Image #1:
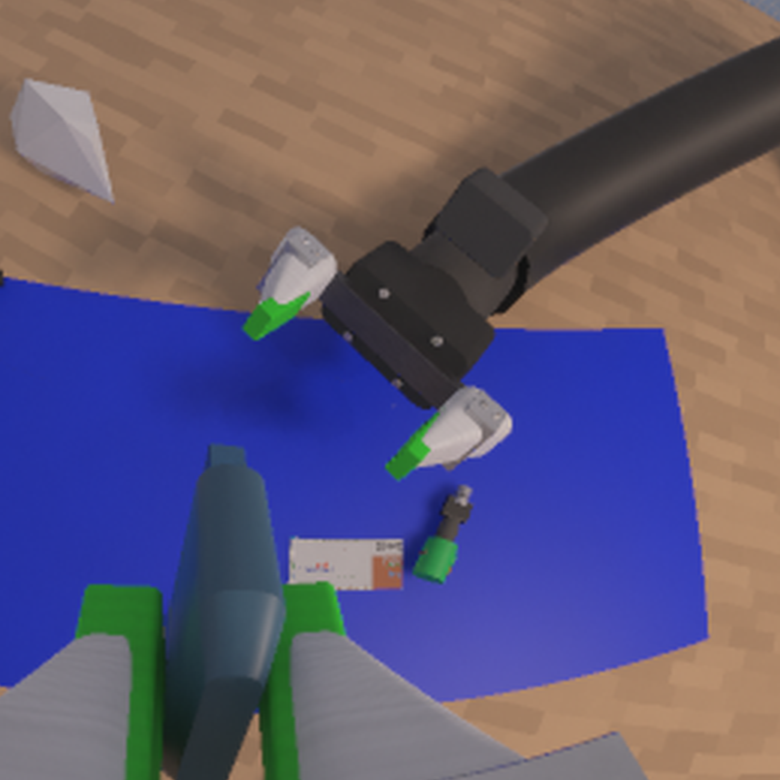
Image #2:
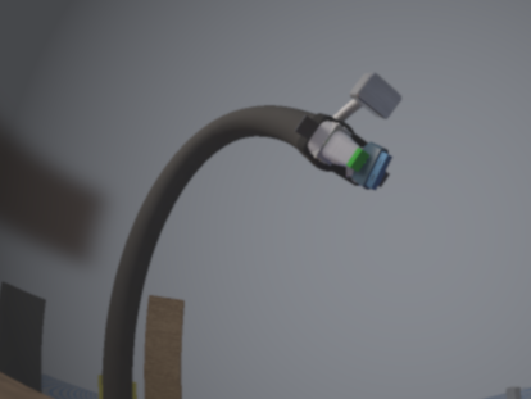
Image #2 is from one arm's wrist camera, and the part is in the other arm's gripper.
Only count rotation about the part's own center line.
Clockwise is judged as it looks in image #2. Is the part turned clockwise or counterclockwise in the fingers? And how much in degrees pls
counterclockwise, 10°

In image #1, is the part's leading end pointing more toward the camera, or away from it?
away

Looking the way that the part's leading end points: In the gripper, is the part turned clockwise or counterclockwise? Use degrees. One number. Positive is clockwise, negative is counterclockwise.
10

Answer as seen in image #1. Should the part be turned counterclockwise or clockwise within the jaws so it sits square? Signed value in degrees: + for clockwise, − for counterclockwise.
-10
